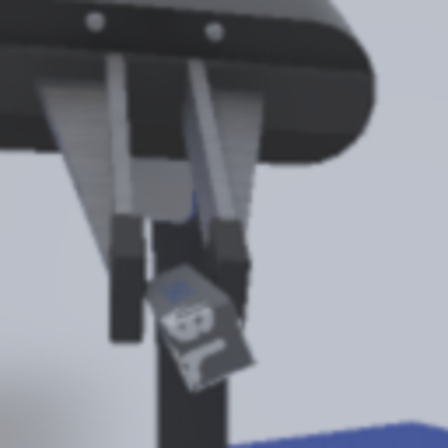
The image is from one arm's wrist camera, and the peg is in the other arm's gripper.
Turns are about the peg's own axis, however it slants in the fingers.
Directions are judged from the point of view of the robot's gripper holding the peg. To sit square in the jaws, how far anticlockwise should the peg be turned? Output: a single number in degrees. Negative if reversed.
24.3

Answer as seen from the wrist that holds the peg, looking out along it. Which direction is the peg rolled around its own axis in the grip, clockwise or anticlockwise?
Clockwise
